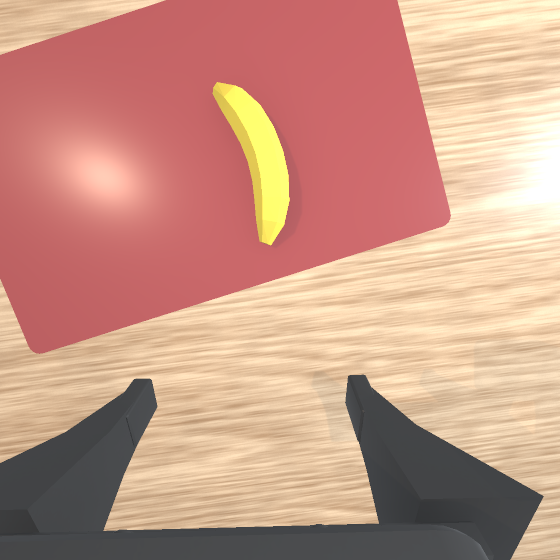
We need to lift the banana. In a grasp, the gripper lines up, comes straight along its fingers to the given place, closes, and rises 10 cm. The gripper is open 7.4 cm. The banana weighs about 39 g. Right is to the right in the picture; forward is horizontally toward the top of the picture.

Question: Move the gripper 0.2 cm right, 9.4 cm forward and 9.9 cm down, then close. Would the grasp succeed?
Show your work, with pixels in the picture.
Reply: Open fingertips: (214, 199) and (315, 198)
Their height above the table: 0.9 cm
Way in: clear.
The fingers overlap it by 1.3 cm from their tips.
Width at the pads: 2.5 cm
Once gripped, the pads press on it head-on.
Weight: about 39 g
Center of mass: (259, 158)
The pads can hold that.
Answer: Yes.
